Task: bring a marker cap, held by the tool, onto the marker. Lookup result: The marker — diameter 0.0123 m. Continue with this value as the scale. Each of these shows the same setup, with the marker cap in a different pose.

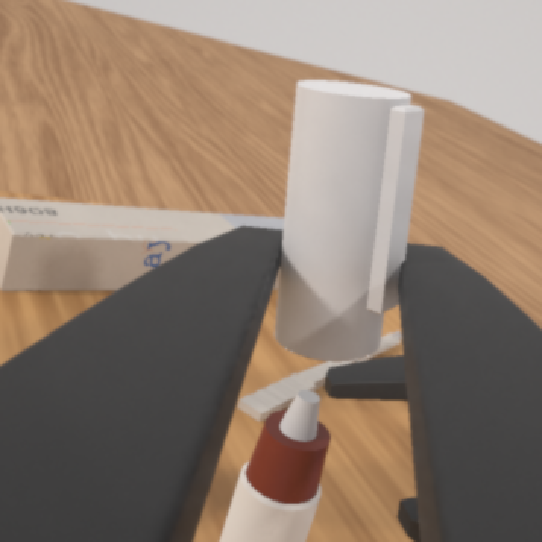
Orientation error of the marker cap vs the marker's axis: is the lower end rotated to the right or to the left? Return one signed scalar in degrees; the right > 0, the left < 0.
11
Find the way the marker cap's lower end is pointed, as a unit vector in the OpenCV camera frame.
[-0.11, 0.97, 0.23]

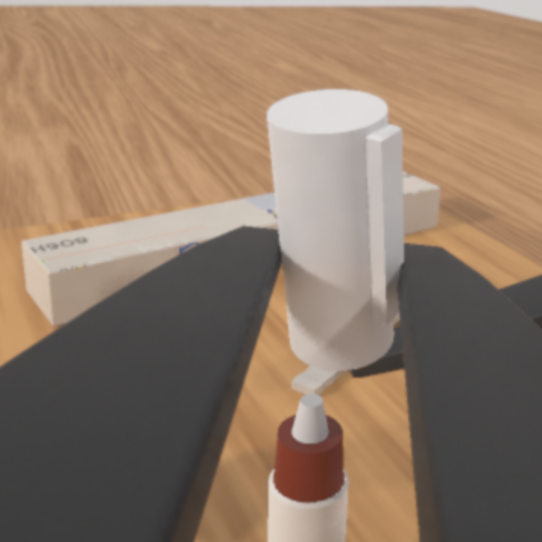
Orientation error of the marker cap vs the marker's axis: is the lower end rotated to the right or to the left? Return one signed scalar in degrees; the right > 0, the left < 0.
5
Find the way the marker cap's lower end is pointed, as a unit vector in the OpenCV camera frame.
[0.04, 0.89, 0.45]
